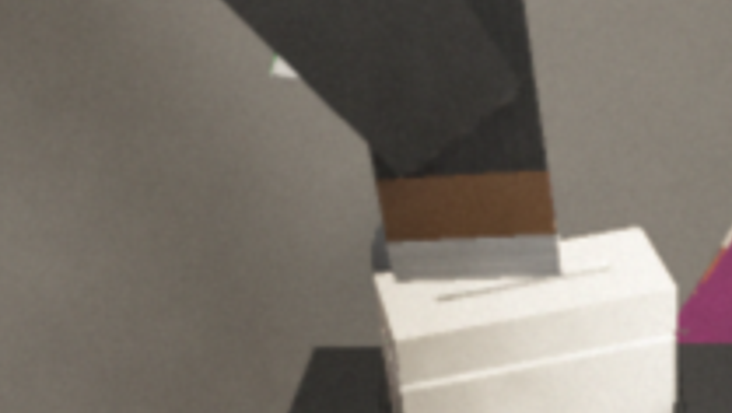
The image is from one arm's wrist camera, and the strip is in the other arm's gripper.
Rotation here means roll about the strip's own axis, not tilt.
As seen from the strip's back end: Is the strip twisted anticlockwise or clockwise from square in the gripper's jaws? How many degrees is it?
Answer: Clockwise, 25°

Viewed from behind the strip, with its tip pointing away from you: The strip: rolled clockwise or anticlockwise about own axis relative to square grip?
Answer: Clockwise

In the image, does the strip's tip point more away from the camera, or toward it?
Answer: Away

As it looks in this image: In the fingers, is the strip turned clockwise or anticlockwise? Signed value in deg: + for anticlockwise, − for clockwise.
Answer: -25
